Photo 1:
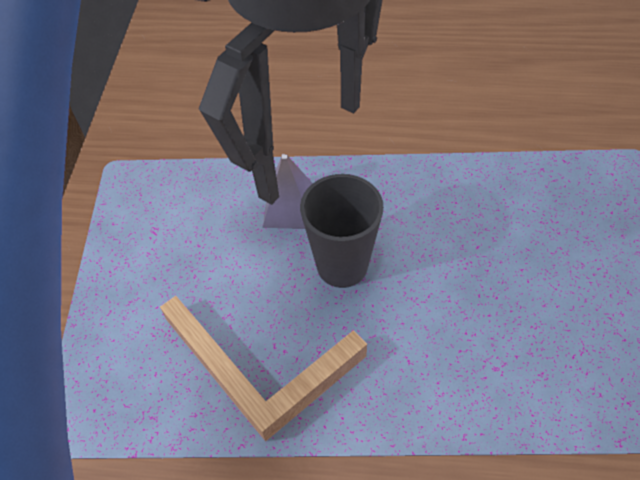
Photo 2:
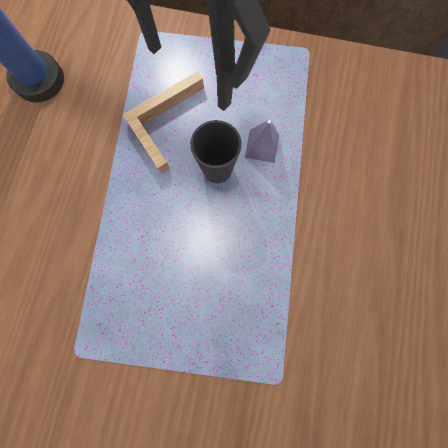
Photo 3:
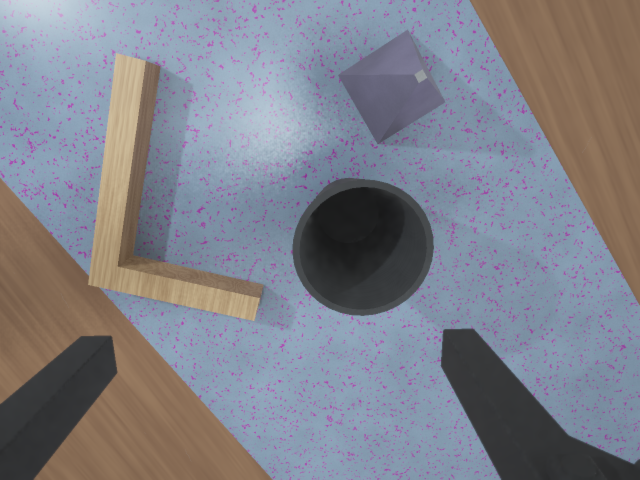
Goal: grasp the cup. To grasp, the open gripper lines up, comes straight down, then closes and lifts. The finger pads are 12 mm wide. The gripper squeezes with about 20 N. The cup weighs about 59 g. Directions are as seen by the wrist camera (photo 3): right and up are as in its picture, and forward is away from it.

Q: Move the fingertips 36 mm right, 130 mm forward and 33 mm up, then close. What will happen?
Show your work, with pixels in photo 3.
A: Open fingertips: (285, 236) and (441, 233)
Their height above the table: 63 mm
Way in: clear.
The fingers overlap it by 33 mm from their tips.
Width at the pads: 68 mm
Once gripped, the pads press on it head-on.
Weight: about 59 g
Center of mass: (354, 227), 1 mm horizontally from the middle of where it's gripped
The pads can hold that.
Answer: It's held firmly, and lifts cleanly.

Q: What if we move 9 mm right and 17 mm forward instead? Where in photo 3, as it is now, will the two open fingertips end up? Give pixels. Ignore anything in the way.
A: (170, 340) and (457, 335)

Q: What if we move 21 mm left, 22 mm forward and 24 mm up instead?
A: (81, 260) and (356, 255)

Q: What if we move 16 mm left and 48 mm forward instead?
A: (130, 321) and (363, 317)
